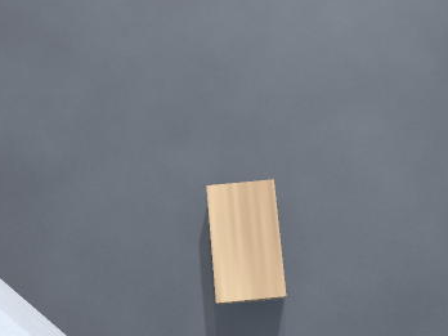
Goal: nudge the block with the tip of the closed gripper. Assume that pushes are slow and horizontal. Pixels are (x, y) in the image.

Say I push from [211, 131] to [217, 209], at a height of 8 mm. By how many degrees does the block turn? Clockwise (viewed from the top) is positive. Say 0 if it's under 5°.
-15
